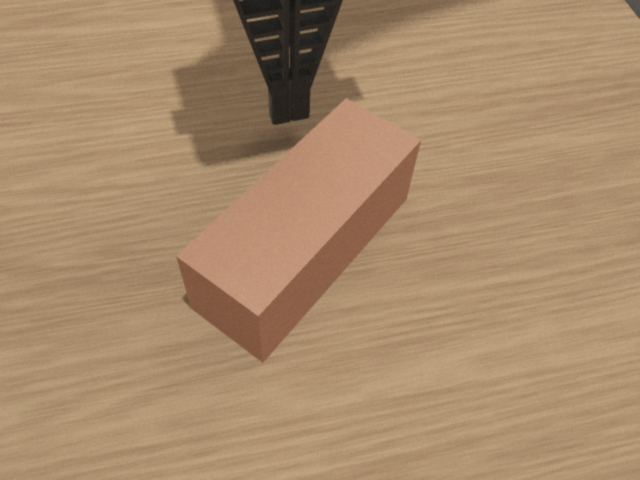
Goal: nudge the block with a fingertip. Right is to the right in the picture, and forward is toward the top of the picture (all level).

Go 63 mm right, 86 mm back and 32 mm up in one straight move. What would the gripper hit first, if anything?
The block
